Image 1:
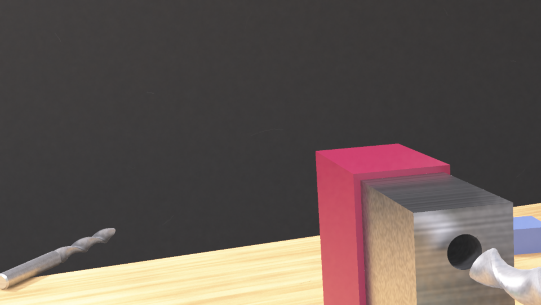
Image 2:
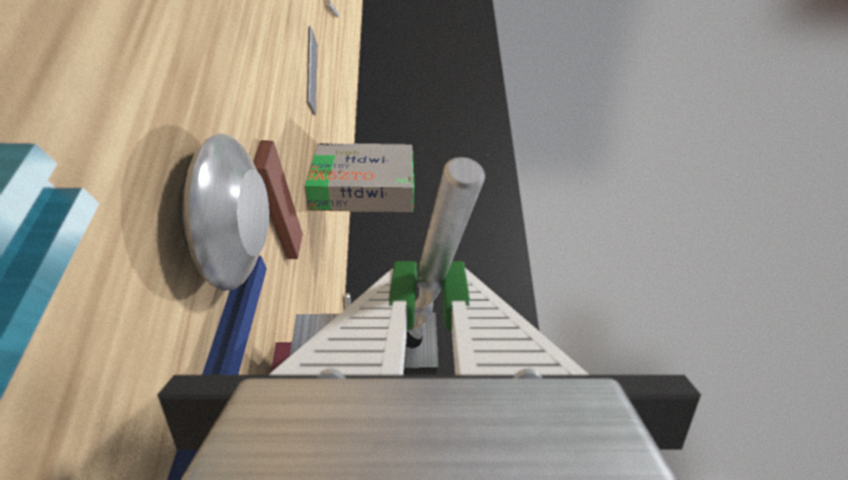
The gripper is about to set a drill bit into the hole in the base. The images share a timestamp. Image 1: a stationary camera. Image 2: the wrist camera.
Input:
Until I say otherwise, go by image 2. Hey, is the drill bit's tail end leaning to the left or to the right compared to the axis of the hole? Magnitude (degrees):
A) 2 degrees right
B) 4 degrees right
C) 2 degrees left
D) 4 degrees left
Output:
B

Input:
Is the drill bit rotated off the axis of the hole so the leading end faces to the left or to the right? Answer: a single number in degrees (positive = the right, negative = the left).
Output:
-4

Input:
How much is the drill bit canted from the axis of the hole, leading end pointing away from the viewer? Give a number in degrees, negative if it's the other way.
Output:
1

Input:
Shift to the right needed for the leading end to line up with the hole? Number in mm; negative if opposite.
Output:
0.0
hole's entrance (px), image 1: (464, 252)
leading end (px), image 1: (483, 263)
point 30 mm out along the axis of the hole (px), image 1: (524, 290)
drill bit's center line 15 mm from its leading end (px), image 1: (515, 277)
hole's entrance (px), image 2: (412, 338)
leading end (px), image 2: (413, 330)
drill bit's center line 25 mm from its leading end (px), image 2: (420, 307)
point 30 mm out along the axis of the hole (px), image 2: (415, 312)
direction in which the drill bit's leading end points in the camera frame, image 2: [-0.14, 0.52, 0.85]
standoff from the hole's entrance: 10.2 mm
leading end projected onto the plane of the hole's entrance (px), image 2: (412, 338)
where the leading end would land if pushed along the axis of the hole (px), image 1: (464, 251)
